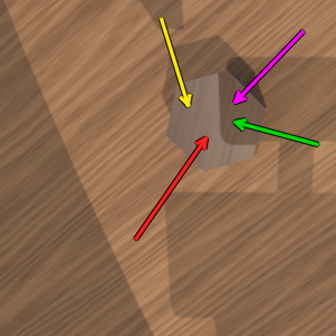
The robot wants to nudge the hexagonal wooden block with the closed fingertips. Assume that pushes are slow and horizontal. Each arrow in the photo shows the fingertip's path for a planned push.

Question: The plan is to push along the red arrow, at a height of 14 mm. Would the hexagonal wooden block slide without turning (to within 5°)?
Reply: Yes
